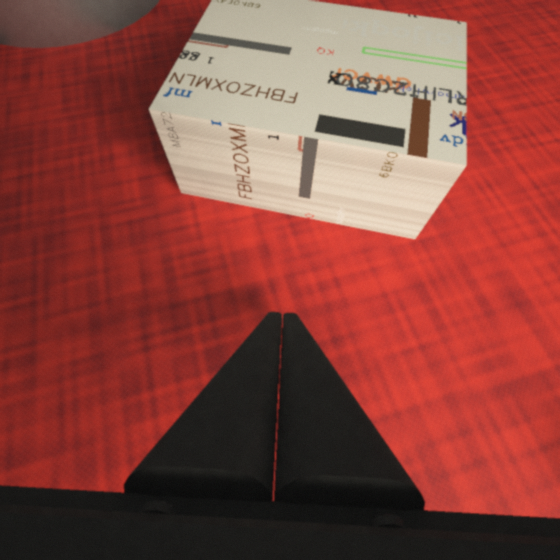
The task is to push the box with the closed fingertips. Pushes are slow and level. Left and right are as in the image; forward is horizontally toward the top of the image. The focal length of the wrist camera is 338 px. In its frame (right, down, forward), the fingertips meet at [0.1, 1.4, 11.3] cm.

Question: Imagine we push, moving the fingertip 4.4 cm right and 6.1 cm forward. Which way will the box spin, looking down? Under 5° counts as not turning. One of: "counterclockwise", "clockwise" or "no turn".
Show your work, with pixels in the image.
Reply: The push goes from [282, 320] to [388, 180].
In the image, it goes mostly up.
The center of mass is at [316, 112]. Projected to the push's height, it's at [312, 138].
The push's line passes right of the center of mass.
Pushing up, right of the center of mass, turns it counterclockwise.
Answer: counterclockwise

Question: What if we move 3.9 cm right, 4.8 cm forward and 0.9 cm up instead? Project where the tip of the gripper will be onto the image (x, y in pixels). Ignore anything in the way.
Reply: [386, 191]

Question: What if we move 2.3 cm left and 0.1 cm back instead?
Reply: [213, 322]

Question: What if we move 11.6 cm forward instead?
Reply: [281, 89]
